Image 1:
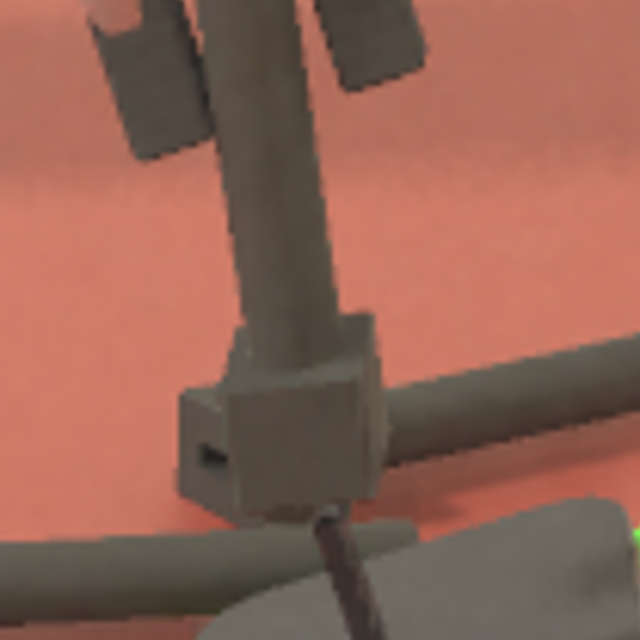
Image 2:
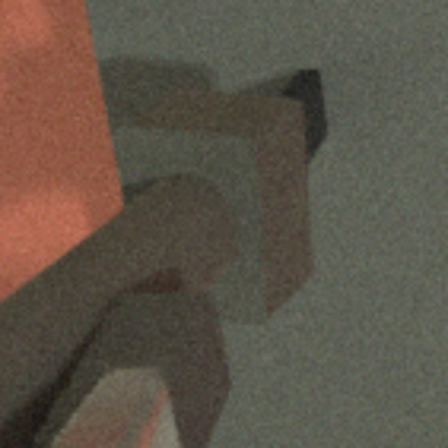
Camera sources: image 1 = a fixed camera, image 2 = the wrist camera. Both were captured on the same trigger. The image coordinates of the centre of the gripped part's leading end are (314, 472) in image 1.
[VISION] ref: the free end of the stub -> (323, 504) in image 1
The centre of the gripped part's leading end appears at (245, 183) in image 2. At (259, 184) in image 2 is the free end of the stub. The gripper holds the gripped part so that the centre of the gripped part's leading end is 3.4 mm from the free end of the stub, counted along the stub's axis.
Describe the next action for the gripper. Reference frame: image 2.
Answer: Swing the gripped part's back end 10 degrees right, pivoting on its leading end. Turn it 5 degrees counterclockwise, as seen from its back end. Move the gripped part 1.2 mm down in the image. Then push it straight on.
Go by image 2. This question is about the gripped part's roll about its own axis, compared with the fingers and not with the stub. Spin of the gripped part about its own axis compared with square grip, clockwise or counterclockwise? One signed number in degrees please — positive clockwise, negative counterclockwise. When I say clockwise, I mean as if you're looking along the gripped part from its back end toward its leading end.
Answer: 5
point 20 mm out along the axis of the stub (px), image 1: (247, 286)
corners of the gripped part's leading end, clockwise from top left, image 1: (254, 444), (391, 428), (376, 501), (235, 517)
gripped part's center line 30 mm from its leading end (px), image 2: (73, 326)
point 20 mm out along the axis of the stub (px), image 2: (203, 271)
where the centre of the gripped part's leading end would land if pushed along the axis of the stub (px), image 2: (254, 170)
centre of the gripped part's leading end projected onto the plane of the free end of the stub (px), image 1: (327, 508)
